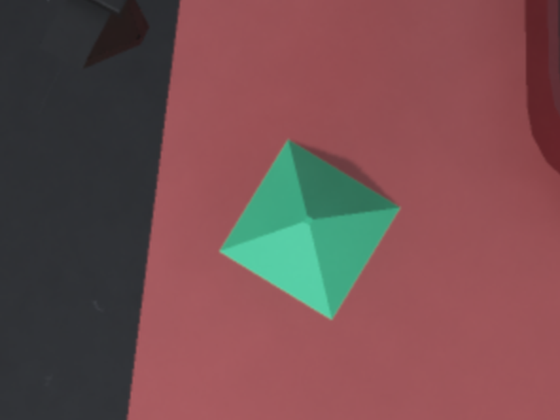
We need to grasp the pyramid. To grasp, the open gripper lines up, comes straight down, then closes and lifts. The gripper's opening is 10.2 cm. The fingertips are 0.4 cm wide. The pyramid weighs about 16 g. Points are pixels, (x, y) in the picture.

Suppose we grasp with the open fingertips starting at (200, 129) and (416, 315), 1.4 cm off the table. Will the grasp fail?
Yes
